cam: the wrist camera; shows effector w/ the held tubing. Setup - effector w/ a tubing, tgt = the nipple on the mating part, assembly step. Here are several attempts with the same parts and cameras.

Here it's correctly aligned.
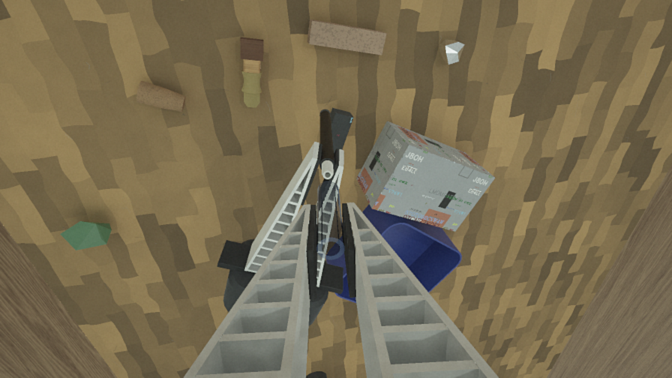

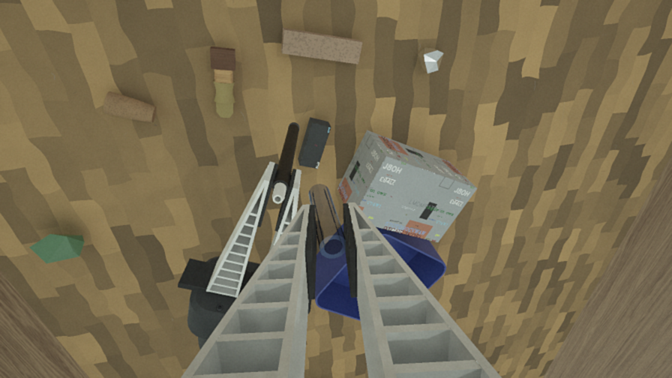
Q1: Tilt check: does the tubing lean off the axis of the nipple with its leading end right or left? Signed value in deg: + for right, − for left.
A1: -6
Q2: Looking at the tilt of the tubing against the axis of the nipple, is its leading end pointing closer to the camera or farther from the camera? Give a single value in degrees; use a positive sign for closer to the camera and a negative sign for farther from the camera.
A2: -4
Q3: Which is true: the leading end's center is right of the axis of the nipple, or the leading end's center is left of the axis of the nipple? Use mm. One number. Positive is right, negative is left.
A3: +20.5
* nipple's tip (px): (277, 199)
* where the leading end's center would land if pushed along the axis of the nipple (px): (319, 189)

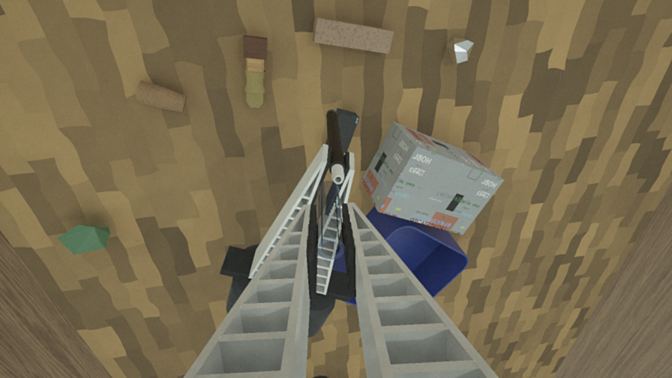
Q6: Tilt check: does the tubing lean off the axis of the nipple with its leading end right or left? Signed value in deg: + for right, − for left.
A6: 0
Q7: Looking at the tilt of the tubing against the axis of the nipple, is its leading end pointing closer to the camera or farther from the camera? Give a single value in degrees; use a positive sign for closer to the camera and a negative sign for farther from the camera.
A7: 0
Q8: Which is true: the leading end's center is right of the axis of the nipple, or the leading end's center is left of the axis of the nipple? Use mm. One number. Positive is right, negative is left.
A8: -5.5
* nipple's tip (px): (338, 179)
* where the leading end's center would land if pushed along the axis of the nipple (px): (328, 184)

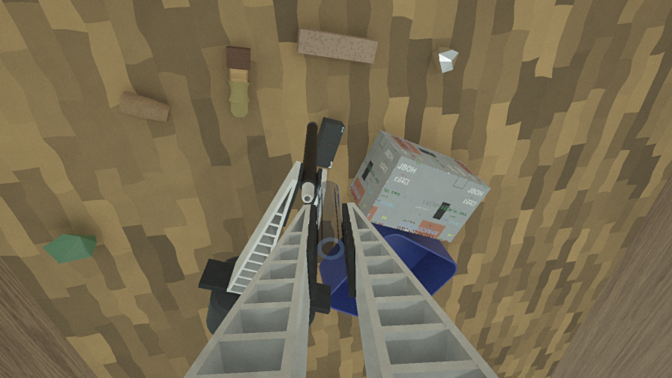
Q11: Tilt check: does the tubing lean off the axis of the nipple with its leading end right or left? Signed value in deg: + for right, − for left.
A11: 0
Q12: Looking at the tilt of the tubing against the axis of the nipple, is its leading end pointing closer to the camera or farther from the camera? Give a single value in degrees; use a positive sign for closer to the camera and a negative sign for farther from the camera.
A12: 0
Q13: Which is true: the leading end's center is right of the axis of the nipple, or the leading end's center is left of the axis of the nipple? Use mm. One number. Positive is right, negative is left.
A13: +10.6
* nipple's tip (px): (307, 198)
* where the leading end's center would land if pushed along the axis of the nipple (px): (328, 187)
